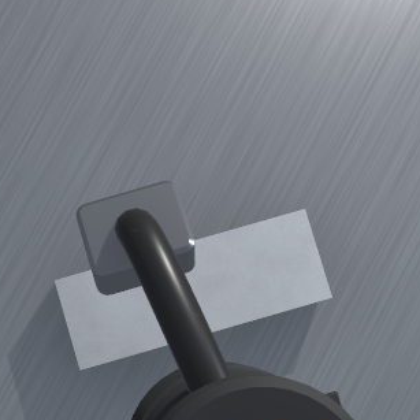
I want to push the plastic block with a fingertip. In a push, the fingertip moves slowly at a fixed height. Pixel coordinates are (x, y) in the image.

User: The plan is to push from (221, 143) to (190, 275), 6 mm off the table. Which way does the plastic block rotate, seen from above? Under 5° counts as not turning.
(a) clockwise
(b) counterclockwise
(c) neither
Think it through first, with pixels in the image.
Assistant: In the image, it goes mostly down.
The center of mass is at (190, 289).
The push's line passes through the center of mass.
Pushing down, through the center of mass, slides it with almost no turn.
Answer: c
